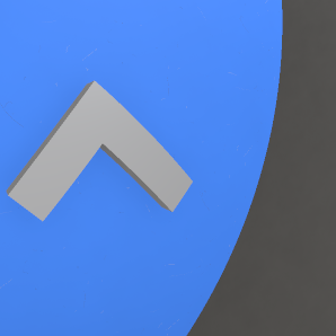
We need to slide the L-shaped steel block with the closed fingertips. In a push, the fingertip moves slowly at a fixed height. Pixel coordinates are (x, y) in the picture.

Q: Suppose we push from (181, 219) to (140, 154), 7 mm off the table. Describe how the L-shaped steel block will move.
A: It slides, and turns counterclockwise by about 15° (seen from above).
